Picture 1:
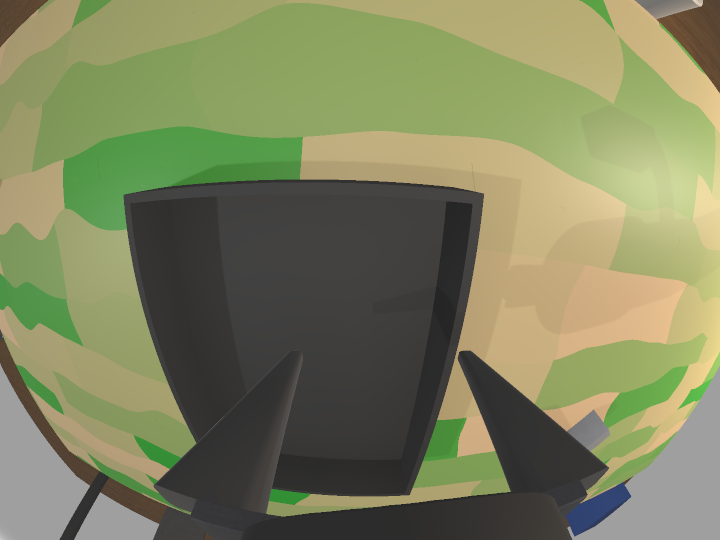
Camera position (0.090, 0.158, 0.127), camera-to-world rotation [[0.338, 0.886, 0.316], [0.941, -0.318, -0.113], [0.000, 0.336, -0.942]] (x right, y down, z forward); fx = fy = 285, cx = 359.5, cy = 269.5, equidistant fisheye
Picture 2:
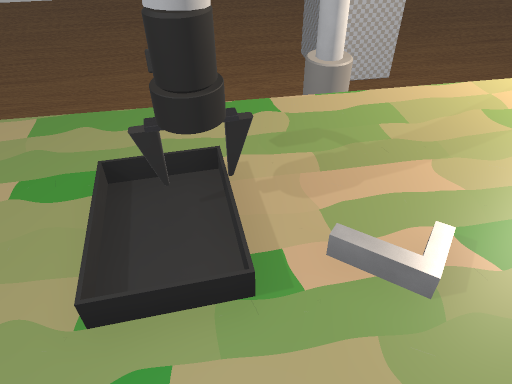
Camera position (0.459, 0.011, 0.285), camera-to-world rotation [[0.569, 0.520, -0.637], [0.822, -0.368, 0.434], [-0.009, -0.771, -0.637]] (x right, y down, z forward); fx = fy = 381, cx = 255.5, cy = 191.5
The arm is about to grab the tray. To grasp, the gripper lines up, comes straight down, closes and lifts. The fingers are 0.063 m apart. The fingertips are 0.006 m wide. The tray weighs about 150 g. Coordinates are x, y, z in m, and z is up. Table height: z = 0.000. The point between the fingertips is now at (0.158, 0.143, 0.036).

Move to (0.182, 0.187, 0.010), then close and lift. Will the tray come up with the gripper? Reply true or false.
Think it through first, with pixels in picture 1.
Open fingertips: (413, 335) and (523, 330)
Their height above the table: 0.010 m
Way in: clear.
The fingers overlap it by 0.024 m from their tips.
Width at the pads: 0.004 m
Once gripped, the pads press on it about 5° from head-on.
Weight: about 150 g
Center of mass: (300, 373), 0.075 m horizontally from the middle of where it's gripped
The pads can hold that.
Answer: true
